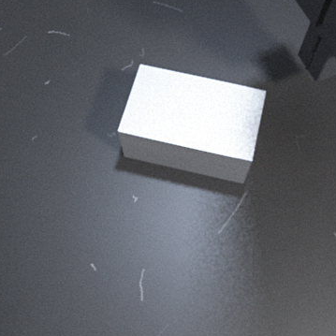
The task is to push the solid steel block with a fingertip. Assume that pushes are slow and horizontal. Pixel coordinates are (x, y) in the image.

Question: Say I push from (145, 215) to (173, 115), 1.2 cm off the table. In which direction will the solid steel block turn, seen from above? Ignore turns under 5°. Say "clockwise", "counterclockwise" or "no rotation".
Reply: clockwise
